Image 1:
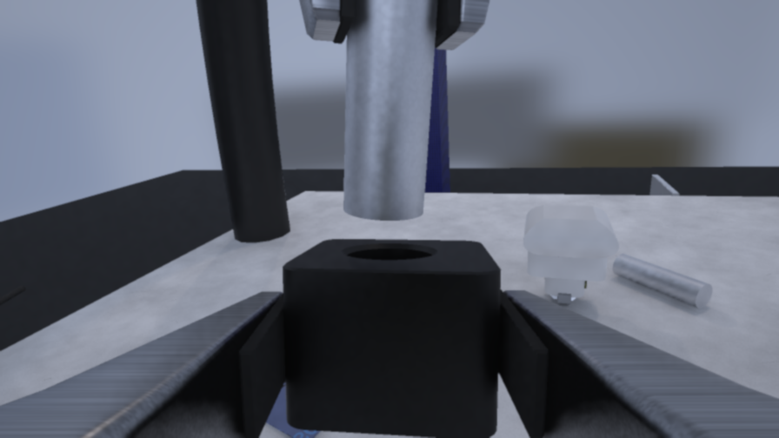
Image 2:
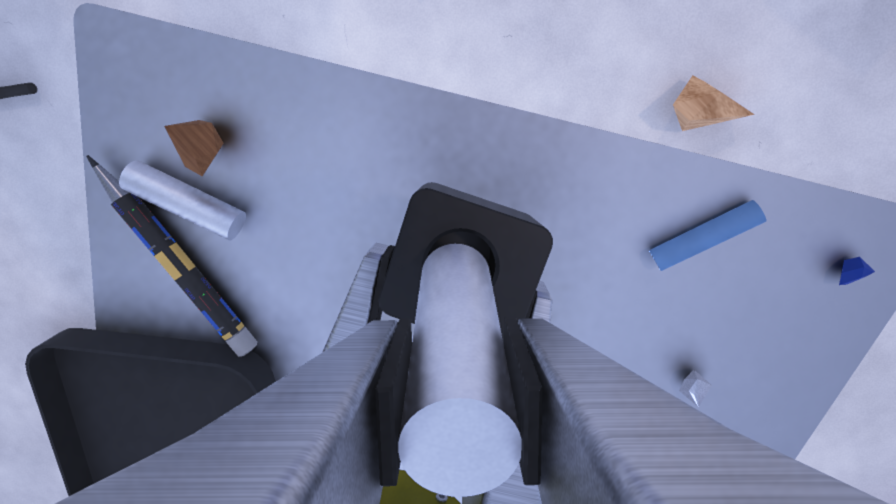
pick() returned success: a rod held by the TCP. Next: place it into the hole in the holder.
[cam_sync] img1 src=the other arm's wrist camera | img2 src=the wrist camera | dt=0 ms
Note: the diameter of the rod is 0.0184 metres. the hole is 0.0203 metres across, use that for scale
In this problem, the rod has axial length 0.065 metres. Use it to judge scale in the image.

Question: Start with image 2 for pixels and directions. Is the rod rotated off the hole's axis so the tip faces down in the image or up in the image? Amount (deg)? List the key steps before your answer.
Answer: Tip at (455, 275)
50 mm back along its center line: (458, 388)
If it were straight, that would be at (455, 344)
The difference has a component of 45.2 px down in the image
At about 5.37 px/mm, that's 45.2 / 5.37 = 8.4 mm
Its back end leans asin(8.4 / 50) = 10° that way, so its tip points up in the image
Answer: up, 10 deg

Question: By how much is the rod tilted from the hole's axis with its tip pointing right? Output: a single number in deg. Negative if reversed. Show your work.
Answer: Tip at (455, 275)
50 mm back along its center line: (458, 388)
If it were straight, that would be at (455, 344)
The difference has a component of 2.9 px right
At about 5.74 px/mm, that's 2.9 / 5.74 = 0.5 mm
Its back end leans asin(0.5 / 50) = 1° that way, so its tip points left
Answer: -1

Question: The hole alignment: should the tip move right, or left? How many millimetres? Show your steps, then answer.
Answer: Tip at (455, 275), hole at (460, 266)
Gap along the axis ≈ 9.6 mm
Pushed straight in, it lands at (455, 267)
Its miss has a component of 5.1 px left
Scale that way ≈ 3.44 px/mm
Offset = 5.1 / 3.44 = 1.5 mm
Answer: right, 1.5 mm
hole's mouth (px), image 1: (389, 250)
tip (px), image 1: (383, 210)
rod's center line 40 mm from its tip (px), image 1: (391, 23)
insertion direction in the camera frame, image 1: [0.00, 1.00, 0.10]
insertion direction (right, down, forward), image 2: [0.01, -0.19, 0.98]
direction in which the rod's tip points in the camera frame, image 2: [0.00, -0.35, 0.94]
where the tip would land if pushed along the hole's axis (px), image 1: (383, 251)

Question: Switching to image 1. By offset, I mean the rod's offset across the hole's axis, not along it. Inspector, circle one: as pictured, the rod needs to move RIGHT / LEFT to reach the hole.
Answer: Right

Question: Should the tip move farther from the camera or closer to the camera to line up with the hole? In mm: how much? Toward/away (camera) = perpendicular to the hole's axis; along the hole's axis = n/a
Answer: farther, 0.6 mm

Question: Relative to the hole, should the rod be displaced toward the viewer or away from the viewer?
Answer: Away from the viewer
